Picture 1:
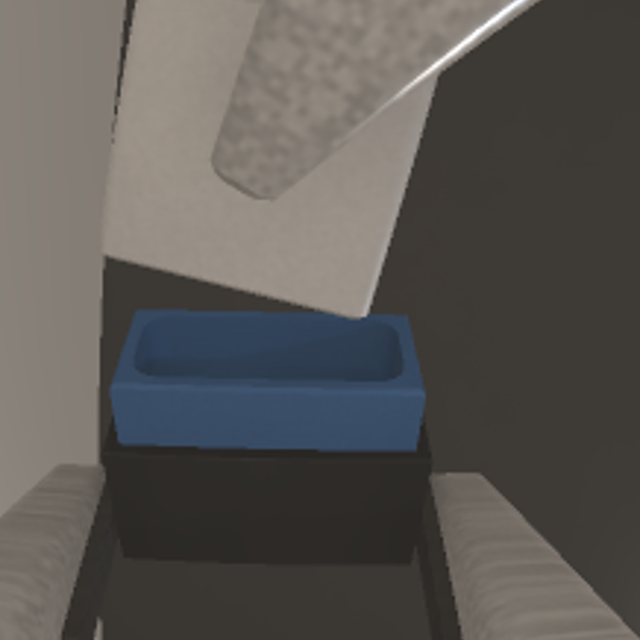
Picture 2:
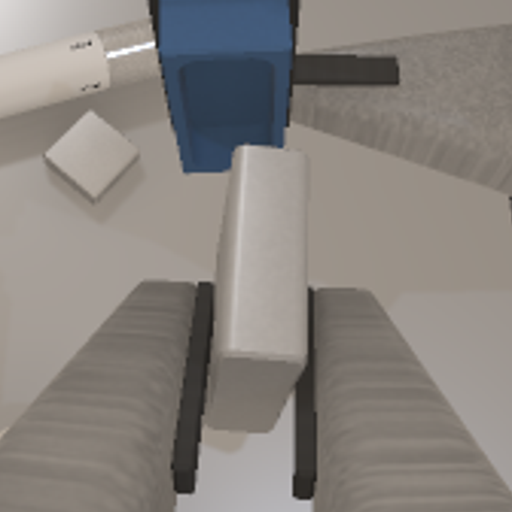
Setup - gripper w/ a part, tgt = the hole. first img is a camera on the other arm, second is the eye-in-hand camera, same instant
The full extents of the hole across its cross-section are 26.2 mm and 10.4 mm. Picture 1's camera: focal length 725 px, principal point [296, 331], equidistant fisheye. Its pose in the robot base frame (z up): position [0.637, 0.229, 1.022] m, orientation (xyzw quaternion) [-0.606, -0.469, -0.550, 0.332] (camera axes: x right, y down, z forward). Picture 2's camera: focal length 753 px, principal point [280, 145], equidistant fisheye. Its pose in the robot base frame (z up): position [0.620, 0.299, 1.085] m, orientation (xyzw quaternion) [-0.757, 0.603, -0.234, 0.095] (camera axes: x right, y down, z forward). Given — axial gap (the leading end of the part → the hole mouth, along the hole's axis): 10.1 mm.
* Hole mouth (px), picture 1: [268, 346]
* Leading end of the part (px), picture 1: [236, 271]
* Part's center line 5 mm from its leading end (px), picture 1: [247, 218]
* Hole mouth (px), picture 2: [229, 120]
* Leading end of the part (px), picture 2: [258, 207]
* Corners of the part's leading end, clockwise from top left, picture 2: [238, 143], [306, 151], [274, 258], [220, 253]
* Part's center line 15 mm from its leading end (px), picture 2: [252, 325]
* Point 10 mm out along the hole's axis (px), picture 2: [232, 198]
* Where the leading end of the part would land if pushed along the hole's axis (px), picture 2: [254, 130]
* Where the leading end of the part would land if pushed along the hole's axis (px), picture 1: [238, 363]
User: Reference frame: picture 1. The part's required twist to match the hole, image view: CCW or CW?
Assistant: CCW
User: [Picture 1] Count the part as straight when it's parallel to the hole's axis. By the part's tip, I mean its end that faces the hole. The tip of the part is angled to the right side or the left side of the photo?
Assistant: It is angled to the left side.
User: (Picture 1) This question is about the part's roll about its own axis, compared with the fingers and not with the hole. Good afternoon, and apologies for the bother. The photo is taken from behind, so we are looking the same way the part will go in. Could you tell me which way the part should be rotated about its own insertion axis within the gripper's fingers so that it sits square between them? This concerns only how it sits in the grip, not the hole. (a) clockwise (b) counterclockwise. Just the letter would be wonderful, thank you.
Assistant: b
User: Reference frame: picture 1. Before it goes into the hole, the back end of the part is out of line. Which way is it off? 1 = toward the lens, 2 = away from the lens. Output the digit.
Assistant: 2
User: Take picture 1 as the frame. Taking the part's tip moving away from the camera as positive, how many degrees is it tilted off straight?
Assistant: -5°
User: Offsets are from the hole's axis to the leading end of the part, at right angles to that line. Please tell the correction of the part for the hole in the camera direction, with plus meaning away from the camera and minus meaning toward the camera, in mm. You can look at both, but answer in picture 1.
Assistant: +2.8 mm
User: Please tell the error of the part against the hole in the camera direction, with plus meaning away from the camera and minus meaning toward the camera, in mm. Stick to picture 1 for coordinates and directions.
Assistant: -2.8 mm
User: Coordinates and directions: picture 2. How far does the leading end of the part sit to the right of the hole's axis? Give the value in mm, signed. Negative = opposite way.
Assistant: 2.9
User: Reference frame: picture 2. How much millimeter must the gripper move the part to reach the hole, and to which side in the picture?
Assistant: 2.9 mm to the left
